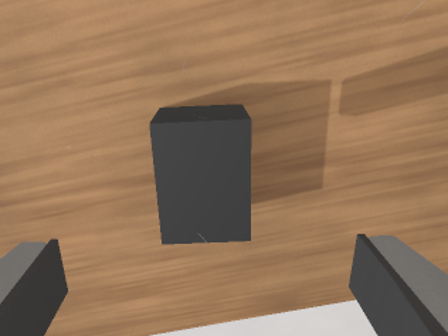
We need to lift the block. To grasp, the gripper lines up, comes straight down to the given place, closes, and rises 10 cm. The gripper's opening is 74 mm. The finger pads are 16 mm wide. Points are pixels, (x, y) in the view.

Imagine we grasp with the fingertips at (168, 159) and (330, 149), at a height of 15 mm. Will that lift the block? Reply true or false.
false
